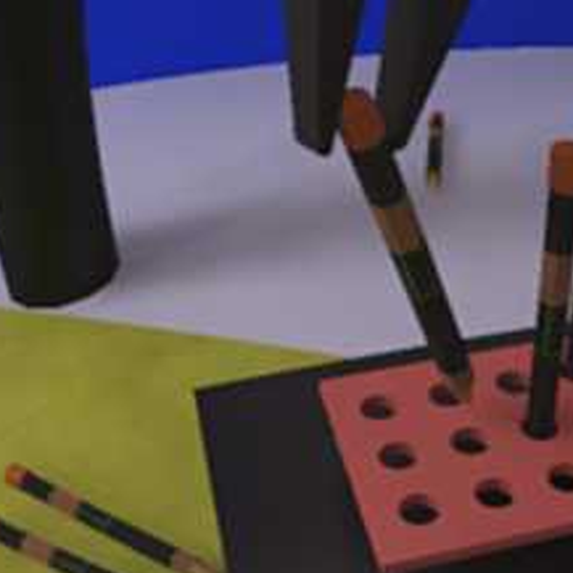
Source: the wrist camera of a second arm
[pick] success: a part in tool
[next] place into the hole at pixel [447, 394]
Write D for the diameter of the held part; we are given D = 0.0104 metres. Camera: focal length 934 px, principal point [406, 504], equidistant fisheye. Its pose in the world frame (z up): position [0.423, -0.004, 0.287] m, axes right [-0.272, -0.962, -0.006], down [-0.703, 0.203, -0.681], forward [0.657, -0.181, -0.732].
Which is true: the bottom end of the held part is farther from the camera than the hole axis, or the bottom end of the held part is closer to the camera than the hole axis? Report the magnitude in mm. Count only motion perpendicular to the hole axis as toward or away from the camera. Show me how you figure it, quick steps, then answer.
Bottom at [470, 407], hole at [447, 394]
Gap along the axis ≈ 1.7 mm
Pushed straight in, it lands at [470, 411]
Its miss has a component of 15.5 px closer to the camera
Scale that way ≈ 1.97 px/mm
Offset = 15.5 / 1.97 = 7.9 mm
Answer: 7.9 mm closer
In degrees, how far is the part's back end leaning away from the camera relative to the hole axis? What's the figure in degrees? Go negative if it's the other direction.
-14
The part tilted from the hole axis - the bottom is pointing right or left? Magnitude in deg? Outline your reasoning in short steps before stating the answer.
Bottom at [470, 407]
50 mm back along its center line: [432, 308]
If it were straight, that would be at [476, 278]
The difference has a component of 43.0 px left
At about 3.48 px/mm, that's 43.0 / 3.48 = 12.4 mm
Its back end leans asin(12.4 / 50) = 14° that way, so its bottom points right
Answer: 14 degrees right
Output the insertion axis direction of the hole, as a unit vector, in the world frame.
[0.00, 0.00, -1.00]
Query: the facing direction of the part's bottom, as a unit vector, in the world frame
[0.14, -0.31, -0.94]
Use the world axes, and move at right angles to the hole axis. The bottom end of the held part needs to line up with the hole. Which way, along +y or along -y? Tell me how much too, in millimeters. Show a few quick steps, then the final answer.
Move right ≈ -7.7 mm, along [-0.34, -0.94, 0.00]
Move farther from the camera ≈ 7.9 mm, along [0.94, -0.34, 0.00]
y: -7.7 × -0.94 + 7.9 × -0.34 = 4.6 mm
Answer: 4.6 mm +y
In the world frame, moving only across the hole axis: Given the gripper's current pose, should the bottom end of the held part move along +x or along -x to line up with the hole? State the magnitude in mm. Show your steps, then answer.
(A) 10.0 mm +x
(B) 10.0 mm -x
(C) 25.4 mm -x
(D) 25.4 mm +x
Move right ≈ -7.7 mm, along [-0.34, -0.94, 0.00]
Move farther from the camera ≈ 7.9 mm, along [0.94, -0.34, 0.00]
x: -7.7 × -0.34 + 7.9 × 0.94 = 10.0 mm
Answer: A
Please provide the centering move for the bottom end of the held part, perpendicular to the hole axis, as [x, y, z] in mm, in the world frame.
[10.0, 4.6, 0.0]
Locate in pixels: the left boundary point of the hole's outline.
[428, 393]
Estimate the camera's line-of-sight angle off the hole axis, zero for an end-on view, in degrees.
50
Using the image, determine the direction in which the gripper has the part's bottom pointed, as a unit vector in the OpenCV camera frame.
[0.27, 0.48, 0.84]
